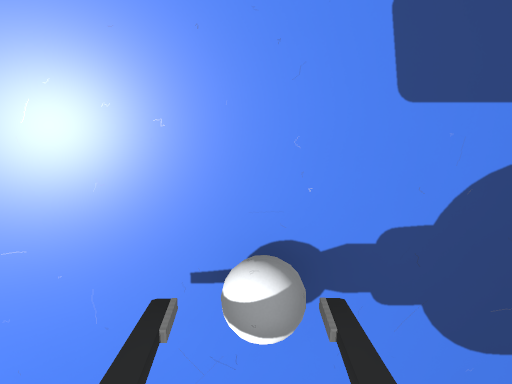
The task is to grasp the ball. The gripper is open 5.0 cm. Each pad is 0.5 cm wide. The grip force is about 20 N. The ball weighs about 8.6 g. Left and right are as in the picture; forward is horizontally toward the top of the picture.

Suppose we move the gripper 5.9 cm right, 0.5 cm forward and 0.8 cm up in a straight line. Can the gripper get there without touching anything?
No.
